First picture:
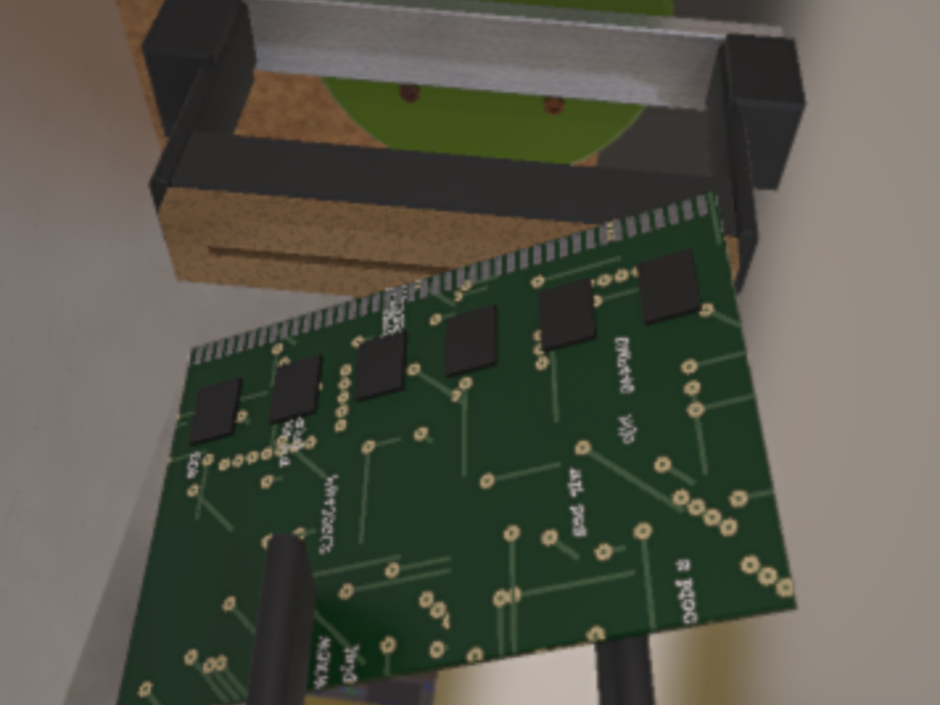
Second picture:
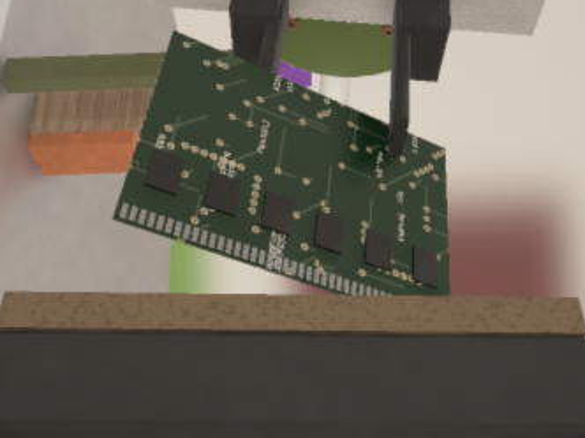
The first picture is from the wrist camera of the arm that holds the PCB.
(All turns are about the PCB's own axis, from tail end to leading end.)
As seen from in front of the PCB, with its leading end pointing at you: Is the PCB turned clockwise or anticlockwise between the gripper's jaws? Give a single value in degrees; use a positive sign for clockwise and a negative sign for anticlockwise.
+26
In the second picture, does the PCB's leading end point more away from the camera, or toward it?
Toward
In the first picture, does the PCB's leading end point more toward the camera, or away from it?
Away
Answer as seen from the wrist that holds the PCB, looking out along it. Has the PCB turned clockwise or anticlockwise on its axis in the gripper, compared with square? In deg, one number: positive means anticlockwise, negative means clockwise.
+26
